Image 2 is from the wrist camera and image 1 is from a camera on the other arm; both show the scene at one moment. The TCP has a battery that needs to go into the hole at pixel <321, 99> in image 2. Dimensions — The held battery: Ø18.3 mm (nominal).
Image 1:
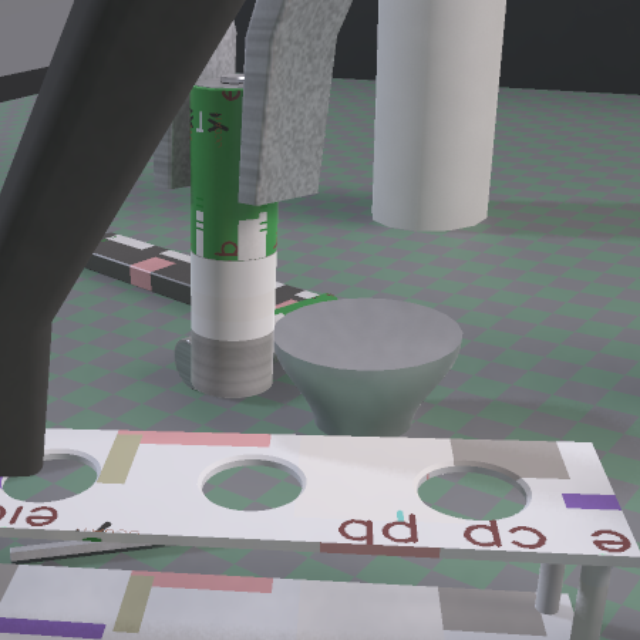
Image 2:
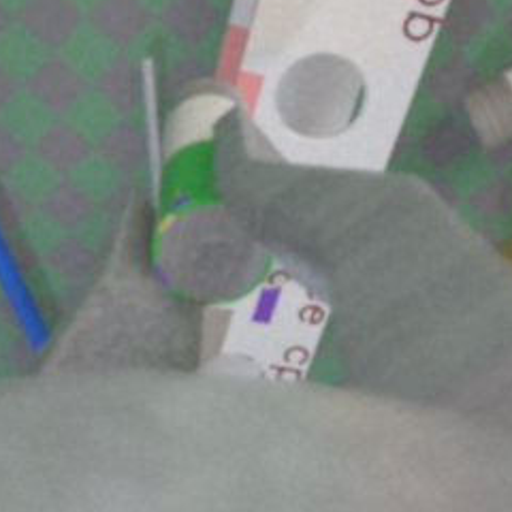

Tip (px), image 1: (231, 382)
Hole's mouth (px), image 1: (251, 481)
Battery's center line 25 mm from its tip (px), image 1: (233, 276)
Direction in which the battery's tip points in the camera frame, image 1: [0.02, 0.90, 0.43]
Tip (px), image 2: (207, 117)
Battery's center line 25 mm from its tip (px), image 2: (209, 158)
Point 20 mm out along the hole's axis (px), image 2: (336, 132)
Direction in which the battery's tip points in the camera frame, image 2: [-0.02, -0.47, 0.88]
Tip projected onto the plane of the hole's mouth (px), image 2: (205, 101)
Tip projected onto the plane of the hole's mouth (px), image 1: (233, 421)
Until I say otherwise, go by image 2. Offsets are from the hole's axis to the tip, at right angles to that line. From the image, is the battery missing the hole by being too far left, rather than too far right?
Yes
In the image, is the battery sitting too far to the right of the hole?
No
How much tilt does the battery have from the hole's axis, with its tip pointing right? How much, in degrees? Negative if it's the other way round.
0.8
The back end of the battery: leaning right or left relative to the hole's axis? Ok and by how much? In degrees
Left, 0.8°
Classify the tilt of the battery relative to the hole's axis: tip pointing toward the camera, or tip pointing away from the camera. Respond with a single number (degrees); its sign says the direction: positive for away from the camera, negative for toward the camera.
3.1
